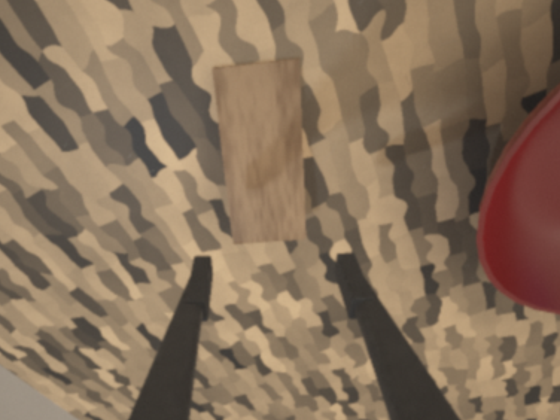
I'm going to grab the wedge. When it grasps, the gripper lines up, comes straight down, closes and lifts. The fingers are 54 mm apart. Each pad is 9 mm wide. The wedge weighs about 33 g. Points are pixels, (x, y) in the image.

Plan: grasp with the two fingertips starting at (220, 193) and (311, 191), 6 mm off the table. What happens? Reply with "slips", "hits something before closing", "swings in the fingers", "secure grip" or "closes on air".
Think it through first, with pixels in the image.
Way in: clear.
The fingers overlap it by 13 mm from their tips.
Width at the pads: 43 mm
Once gripped, the pads press on it head-on.
Weight: about 33 g
Center of mass: (264, 176), 11 mm horizontally from the middle of where it's gripped
The pads can hold that.
Answer: secure grip
